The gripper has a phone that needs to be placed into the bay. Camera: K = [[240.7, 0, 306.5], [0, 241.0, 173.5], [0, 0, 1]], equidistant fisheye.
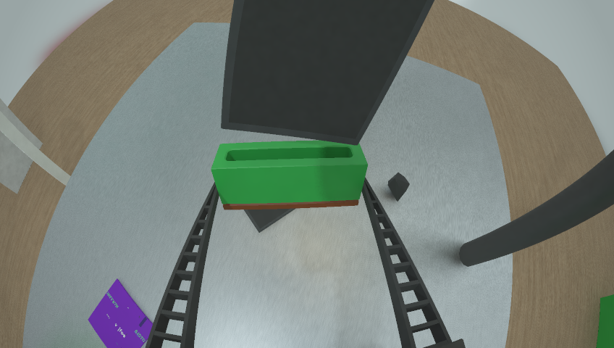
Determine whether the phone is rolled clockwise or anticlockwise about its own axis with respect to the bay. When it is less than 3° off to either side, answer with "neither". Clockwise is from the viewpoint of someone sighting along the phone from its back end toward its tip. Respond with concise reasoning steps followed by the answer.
Across its tip, its midline runs from [223, 125] to [354, 141]
Matched to the bay, that would run from [224, 122] to [355, 144]
So it's rolled about 4° anticlockwise
So: anticlockwise
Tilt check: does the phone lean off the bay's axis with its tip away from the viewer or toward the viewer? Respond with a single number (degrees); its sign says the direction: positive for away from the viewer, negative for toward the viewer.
8
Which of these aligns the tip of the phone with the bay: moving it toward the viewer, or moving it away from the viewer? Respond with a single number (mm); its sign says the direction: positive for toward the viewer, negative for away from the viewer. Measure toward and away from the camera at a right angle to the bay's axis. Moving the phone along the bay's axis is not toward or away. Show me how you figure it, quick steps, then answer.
Tip at [292, 132], bay at [289, 152]
Gap along the axis ≈ 18.9 mm
Pushed straight in, it lands at [293, 162]
Its miss has a component of 10.1 px toward the viewer
Scale that way ≈ 1.1 px/mm
Offset = 10.1 / 1.1 = 9.2 mm
So: -9.2
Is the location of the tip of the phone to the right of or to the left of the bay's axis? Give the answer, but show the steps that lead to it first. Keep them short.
Tip at [292, 132], bay at [289, 152]
Gap along the axis ≈ 18.9 mm
Pushed straight in, it lands at [293, 162]
Its miss has a component of 4.0 px to the right
Scale that way ≈ 1.79 px/mm
Offset = 4.0 / 1.79 = 2.2 mm
So: right
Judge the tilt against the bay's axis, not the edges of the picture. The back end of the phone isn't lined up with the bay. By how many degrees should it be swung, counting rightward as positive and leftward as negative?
-14°
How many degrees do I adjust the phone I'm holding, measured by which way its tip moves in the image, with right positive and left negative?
14°
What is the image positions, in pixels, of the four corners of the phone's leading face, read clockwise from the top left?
[224, 121], [353, 138], [356, 145], [222, 128]
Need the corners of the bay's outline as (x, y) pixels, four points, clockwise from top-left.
[228, 149], [349, 146], [353, 156], [224, 160]
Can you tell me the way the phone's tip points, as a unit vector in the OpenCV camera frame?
[-0.27, 0.63, 0.73]
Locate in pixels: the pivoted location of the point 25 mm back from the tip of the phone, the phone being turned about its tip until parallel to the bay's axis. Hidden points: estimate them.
[292, 85]
